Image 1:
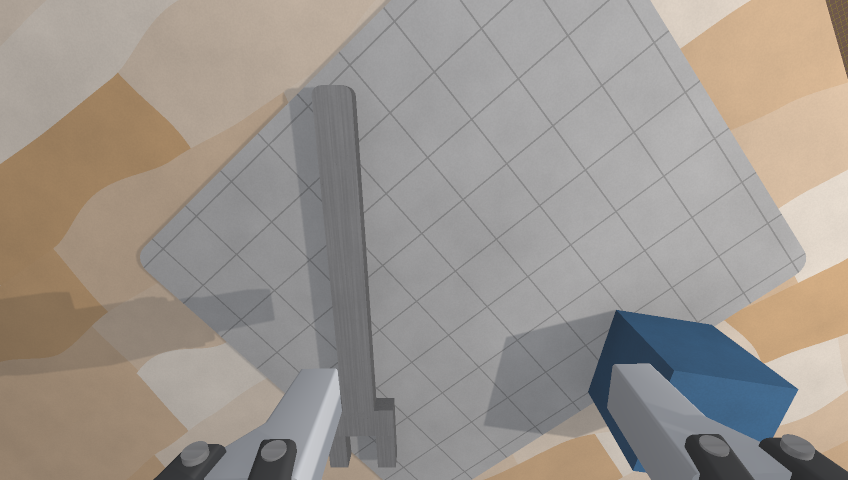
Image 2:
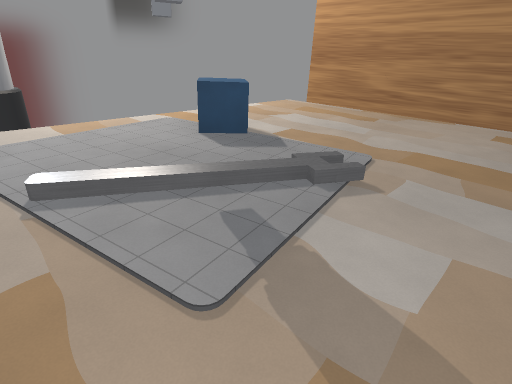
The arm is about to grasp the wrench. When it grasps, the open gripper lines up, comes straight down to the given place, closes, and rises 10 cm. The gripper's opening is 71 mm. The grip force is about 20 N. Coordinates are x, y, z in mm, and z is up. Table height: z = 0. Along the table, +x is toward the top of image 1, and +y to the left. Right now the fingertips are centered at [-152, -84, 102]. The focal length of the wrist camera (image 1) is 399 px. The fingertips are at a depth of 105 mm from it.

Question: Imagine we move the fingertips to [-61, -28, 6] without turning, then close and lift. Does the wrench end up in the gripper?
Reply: No.
